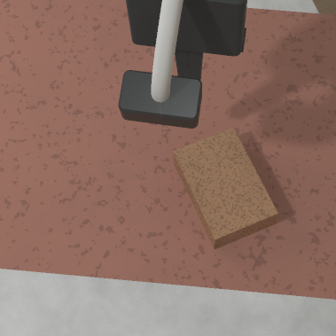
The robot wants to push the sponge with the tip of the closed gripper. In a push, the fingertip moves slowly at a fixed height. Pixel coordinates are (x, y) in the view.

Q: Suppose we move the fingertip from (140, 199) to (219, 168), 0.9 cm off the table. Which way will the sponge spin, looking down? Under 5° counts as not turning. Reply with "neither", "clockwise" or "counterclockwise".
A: clockwise
